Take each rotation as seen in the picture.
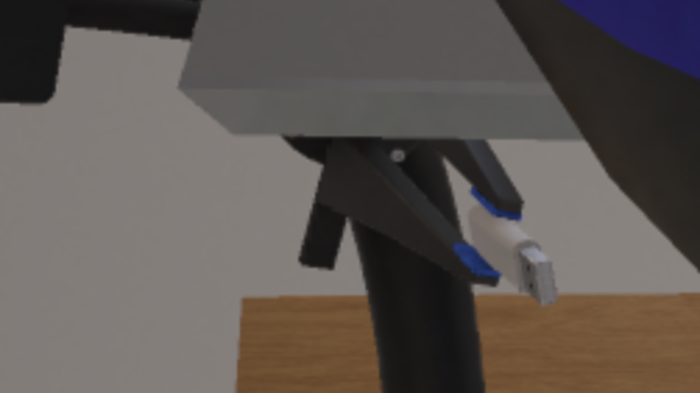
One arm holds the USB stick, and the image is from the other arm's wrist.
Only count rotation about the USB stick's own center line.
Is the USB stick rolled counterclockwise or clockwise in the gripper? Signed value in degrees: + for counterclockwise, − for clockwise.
24
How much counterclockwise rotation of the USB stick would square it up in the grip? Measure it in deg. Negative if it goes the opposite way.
-24
